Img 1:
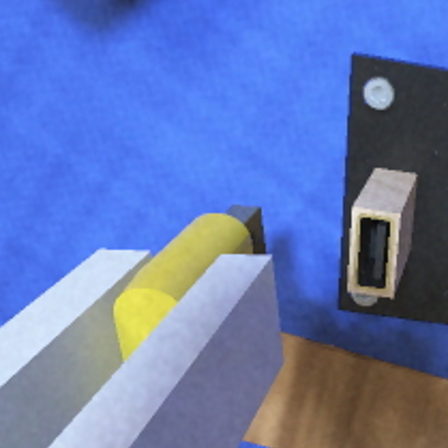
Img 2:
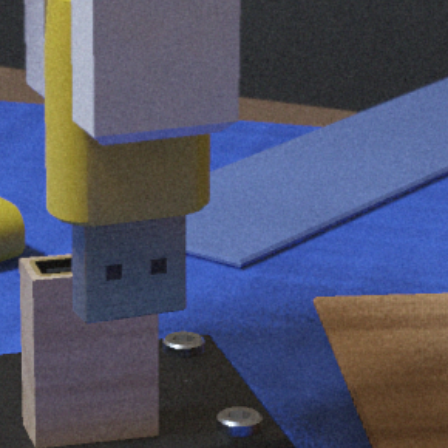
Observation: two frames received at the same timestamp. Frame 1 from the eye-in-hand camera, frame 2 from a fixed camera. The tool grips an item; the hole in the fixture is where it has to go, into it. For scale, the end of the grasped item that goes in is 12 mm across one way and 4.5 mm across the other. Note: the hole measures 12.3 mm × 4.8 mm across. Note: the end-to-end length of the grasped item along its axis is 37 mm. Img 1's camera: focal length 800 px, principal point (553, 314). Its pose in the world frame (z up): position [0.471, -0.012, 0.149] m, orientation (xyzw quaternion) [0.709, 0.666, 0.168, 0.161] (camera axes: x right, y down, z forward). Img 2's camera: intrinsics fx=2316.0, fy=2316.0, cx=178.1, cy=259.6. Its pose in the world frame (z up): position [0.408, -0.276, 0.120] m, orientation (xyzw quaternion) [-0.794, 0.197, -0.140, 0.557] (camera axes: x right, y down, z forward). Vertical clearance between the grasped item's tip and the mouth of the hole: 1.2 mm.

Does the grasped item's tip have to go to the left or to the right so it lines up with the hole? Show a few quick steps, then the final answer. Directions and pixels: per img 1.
Tip at (251, 240), hole at (373, 253)
Gap along the axis ≈ 1.2 mm
Pushed straight in, it lands at (253, 237)
Its miss has a component of 117.2 px to the left
Scale that way ≈ 6.12 px/mm
Offset = 117.2 / 6.12 = 19.2 mm
Answer: Right

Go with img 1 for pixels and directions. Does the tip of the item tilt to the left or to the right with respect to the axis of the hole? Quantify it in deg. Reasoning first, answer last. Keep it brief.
Tip at (251, 240)
10 mm back along its center line: (230, 265)
If it were straight, that would be at (230, 265)
The difference has a component of 0.0 px to the right
At about 6.69 px/mm, that's 0.0 / 6.69 = 0.0 mm
Its tail end leans asin(0.0 / 10) = 0° that way
Answer: 0°

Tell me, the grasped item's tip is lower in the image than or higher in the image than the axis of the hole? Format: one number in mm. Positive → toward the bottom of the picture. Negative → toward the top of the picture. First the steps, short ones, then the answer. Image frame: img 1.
Tip at (251, 240), hole at (373, 253)
Gap along the axis ≈ 1.2 mm
Pushed straight in, it lands at (253, 237)
Its miss has a component of 17.3 px toward the top of the picture
Scale that way ≈ 5.75 px/mm
Offset = 17.3 / 5.75 = 3.0 mm
Answer: -3.0

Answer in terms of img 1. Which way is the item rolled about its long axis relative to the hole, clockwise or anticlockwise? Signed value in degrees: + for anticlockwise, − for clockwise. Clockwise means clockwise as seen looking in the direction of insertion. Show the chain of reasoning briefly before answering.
Across its tip, its midline runs from (237, 239) to (265, 240)
Matched to the hole, that would run from (237, 238) to (265, 242)
So it's rolled about 7° anticlockwise
Answer: 7
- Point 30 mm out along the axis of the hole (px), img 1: (333, 341)
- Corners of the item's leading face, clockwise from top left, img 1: (232, 204), (261, 205), (269, 274), (241, 273)
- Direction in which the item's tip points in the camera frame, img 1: [-0.02, -0.45, 0.89]
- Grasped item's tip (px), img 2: (129, 310)
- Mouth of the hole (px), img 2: (88, 263)
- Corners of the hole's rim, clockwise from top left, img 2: (33, 261), (133, 252), (143, 266), (42, 275)
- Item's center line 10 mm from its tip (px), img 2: (129, 226)
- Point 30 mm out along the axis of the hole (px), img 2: (85, 18)
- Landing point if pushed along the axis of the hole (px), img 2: (129, 320)
